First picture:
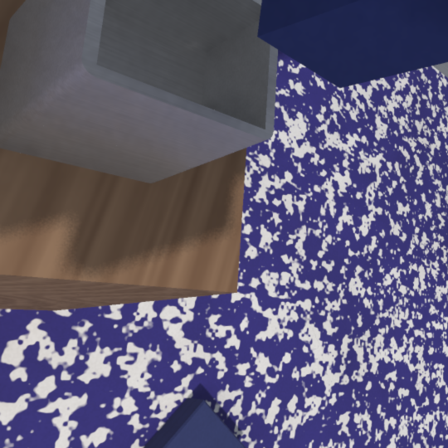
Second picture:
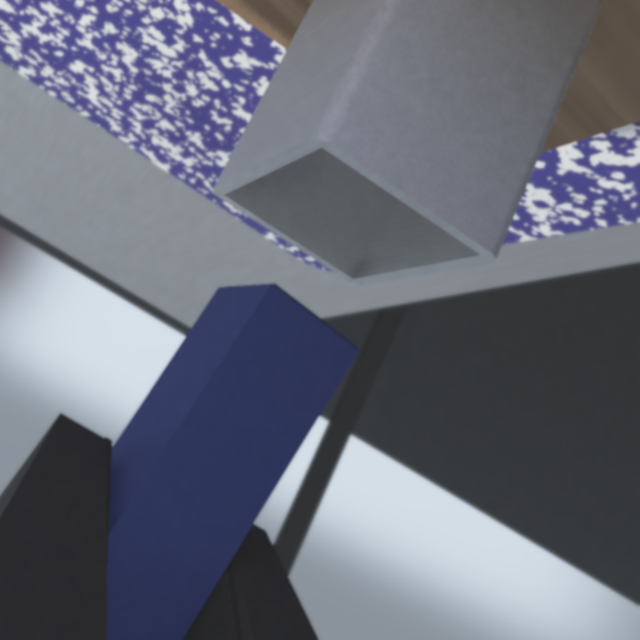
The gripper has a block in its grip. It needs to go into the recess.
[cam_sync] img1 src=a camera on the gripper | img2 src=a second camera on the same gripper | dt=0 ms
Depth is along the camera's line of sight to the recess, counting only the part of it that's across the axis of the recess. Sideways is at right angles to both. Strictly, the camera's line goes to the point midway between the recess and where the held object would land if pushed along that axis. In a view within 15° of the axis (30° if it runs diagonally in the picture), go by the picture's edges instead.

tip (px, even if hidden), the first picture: (304, 23)
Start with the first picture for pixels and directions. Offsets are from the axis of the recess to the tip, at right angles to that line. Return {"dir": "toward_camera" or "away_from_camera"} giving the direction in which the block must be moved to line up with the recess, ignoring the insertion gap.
{"dir": "toward_camera"}
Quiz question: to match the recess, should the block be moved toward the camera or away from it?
Toward it
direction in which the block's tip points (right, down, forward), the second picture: [0.56, -0.80, 0.19]
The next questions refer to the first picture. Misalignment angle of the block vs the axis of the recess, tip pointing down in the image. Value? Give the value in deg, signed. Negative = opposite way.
-7
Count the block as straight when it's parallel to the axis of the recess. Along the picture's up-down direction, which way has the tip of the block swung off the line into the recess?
Upward
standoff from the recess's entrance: 7.6 mm
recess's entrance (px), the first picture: (198, 34)
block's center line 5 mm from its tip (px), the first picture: (335, 13)
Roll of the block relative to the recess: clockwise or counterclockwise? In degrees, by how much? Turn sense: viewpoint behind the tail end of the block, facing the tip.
0 degrees
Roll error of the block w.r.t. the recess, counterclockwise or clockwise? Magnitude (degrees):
0 degrees
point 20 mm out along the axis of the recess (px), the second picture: (249, 409)
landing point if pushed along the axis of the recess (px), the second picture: (316, 251)
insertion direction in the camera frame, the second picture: [0.47, -0.84, 0.26]
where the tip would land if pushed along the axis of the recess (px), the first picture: (265, 45)
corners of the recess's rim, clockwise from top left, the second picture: (223, 194), (322, 147), (480, 254), (353, 278)
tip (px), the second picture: (286, 313)
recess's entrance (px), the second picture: (339, 222)
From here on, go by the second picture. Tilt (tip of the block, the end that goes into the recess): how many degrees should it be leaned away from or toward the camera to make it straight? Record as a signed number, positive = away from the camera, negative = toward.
3°
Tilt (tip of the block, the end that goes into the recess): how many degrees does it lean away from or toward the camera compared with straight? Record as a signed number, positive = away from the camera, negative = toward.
-3°
